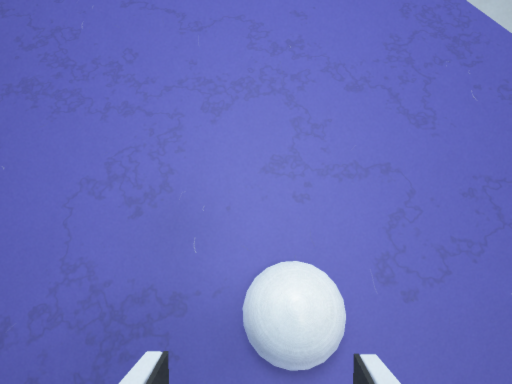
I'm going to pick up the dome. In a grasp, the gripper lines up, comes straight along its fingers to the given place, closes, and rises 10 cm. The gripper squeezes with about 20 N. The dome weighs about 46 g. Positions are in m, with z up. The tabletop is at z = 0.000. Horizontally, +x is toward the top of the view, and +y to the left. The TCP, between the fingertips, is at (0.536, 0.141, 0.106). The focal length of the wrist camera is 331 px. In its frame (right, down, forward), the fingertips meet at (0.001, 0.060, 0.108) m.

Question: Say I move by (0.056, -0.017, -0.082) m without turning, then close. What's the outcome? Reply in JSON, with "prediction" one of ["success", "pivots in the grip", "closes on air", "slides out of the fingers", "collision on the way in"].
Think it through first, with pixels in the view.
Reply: Open fingertips: (239, 266) and (336, 267)
Their height above the table: 0.024 m
Way in: clear.
The fingers overlap it by 0.014 m from their tips.
They meet a corner or a slope.
That's too steep for friction to hold.
Answer: {"prediction": "slides out of the fingers"}
